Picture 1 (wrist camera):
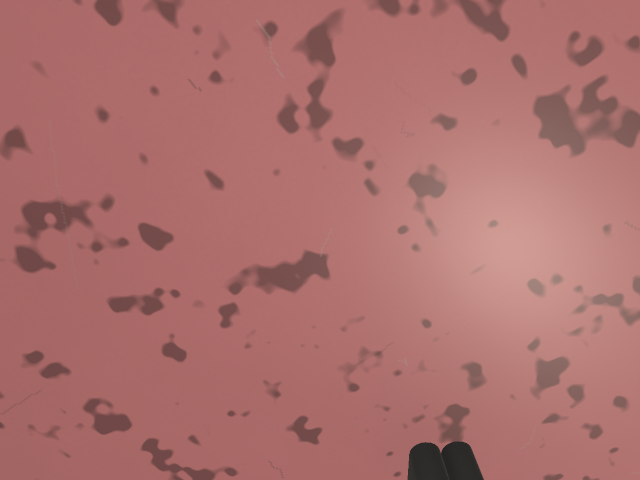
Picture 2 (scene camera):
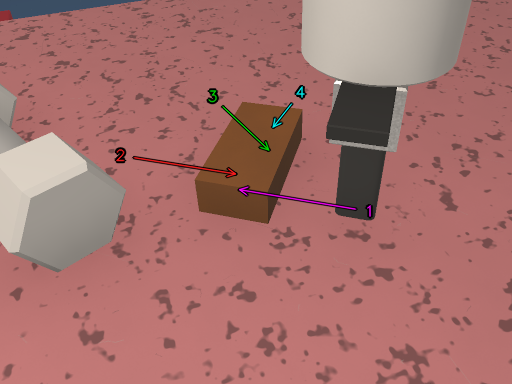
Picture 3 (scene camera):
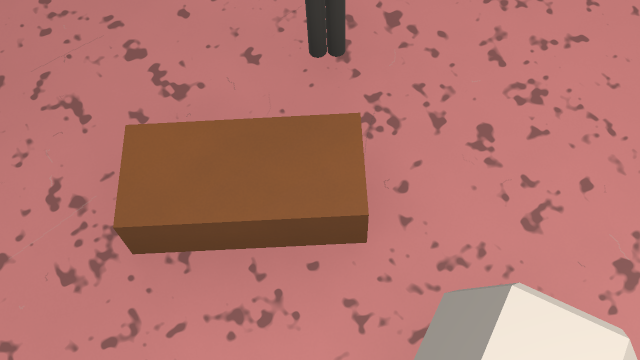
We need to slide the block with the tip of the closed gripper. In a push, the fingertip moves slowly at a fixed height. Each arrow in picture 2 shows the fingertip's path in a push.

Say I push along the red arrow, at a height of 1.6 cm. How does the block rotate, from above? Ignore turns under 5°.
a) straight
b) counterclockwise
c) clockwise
b

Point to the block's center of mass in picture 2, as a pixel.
(254, 157)
